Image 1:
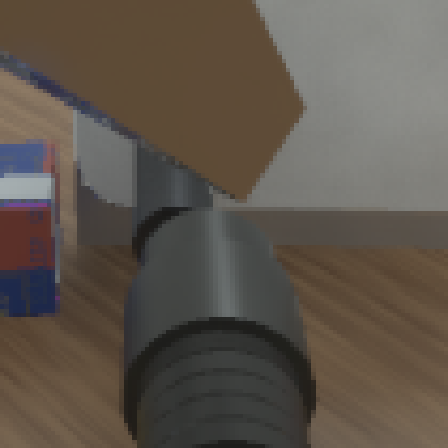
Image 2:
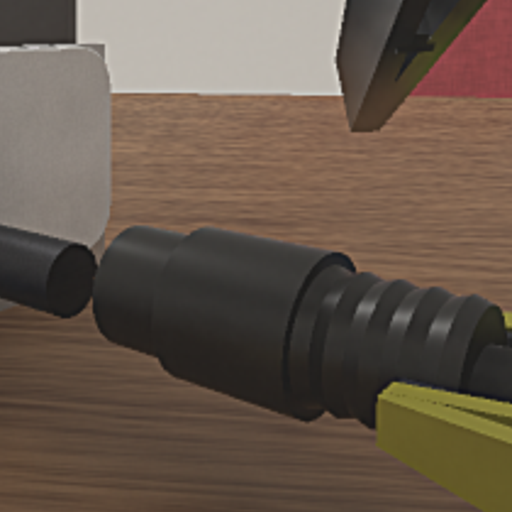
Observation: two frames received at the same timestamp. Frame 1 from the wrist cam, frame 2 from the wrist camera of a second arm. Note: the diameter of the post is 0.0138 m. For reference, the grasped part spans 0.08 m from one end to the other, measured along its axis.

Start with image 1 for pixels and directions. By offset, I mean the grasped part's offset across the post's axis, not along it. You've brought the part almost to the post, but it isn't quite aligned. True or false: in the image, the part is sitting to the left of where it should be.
False

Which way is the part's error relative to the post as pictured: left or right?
Right
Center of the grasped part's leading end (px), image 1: x=207, y=270
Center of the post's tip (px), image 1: x=175, y=244
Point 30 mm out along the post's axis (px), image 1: x=180, y=336
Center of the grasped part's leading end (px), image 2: x=131, y=284
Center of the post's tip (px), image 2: x=72, y=280
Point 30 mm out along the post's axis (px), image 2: x=210, y=319
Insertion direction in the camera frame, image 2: [-0.76, -0.11, 0.64]
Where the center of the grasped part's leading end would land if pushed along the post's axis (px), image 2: x=90, y=273
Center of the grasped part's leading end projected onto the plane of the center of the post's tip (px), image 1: x=205, y=242

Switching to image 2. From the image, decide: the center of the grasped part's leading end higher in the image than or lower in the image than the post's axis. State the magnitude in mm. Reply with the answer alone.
2 mm higher

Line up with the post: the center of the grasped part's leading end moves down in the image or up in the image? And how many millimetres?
2 mm down
